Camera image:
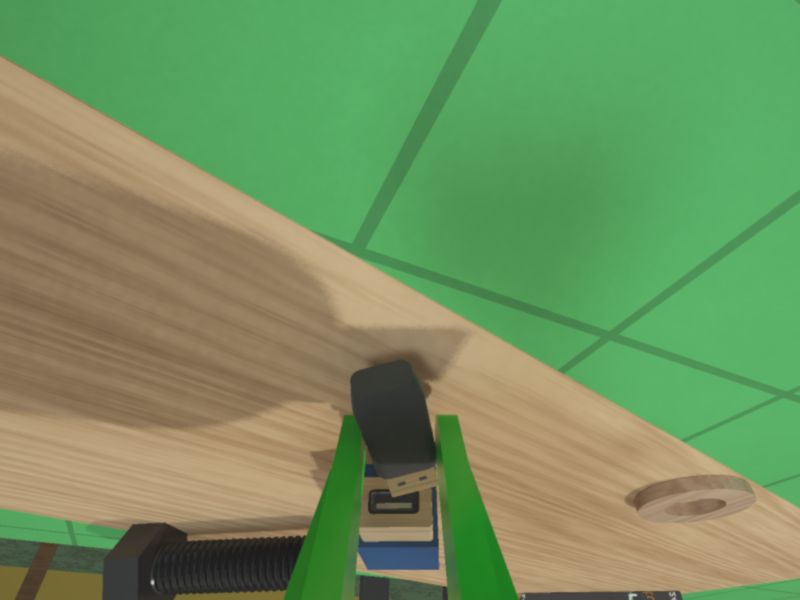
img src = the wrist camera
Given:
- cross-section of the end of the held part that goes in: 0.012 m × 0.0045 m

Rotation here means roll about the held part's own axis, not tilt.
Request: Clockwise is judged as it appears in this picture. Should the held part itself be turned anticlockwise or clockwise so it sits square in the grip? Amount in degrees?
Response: 11° clockwise
